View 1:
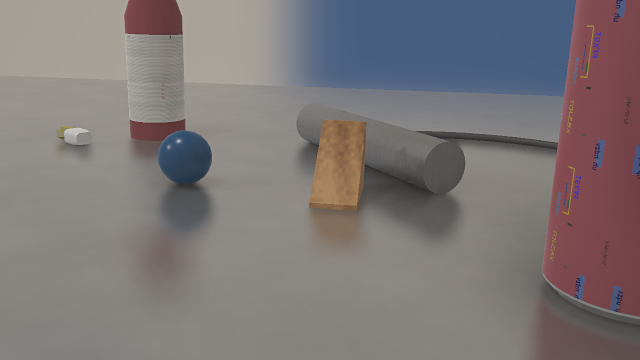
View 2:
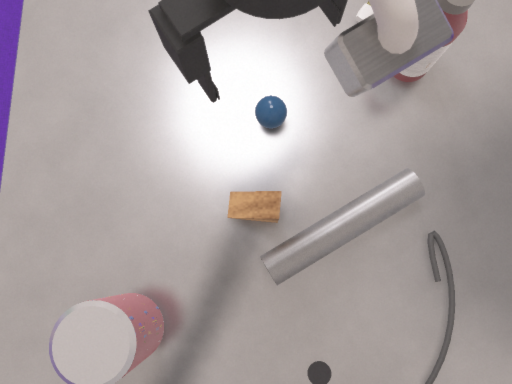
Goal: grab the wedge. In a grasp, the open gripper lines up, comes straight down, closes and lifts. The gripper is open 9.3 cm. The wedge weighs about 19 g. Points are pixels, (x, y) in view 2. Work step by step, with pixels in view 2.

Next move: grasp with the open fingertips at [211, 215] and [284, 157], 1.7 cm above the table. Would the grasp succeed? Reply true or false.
Way in: clear.
The fingers overlap it by 0.7 cm from their tips.
They meet a corner or a slope.
That's too steep for friction to hold.
Answer: false
